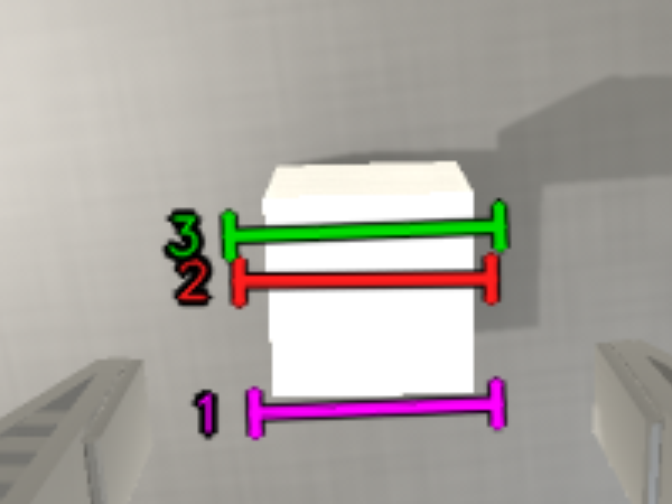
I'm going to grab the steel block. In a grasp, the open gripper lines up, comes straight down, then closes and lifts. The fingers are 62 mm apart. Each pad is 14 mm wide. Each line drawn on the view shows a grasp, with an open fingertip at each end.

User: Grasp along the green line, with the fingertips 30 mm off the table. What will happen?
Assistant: It's held firmly, and lifts cleanly.
